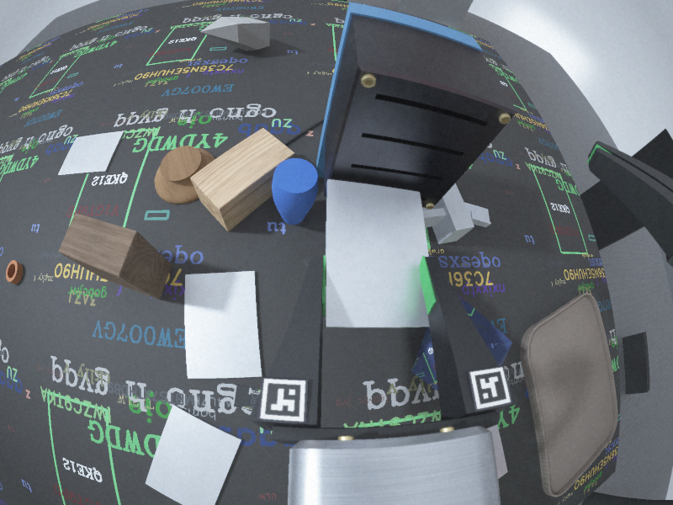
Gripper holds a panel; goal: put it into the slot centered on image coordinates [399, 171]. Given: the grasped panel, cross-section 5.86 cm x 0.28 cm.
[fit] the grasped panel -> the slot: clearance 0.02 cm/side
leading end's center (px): (375, 186)
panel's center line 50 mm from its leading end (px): (380, 265)
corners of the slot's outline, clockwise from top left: (351, 163), (444, 177), (441, 180), (350, 167)
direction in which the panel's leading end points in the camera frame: [0.00, -0.93, 0.36]
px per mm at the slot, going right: 1.7
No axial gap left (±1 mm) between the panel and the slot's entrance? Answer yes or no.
no
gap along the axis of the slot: 4.7 mm
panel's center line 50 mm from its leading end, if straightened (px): (380, 265)
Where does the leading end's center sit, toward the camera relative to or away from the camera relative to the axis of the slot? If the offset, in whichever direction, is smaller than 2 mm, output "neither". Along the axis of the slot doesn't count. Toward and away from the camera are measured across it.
away
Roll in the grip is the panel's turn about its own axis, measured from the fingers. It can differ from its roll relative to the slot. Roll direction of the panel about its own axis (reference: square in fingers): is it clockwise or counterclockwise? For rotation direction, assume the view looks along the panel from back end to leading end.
clockwise
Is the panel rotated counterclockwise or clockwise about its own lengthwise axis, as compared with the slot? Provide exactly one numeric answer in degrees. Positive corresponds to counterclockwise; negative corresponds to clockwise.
-2
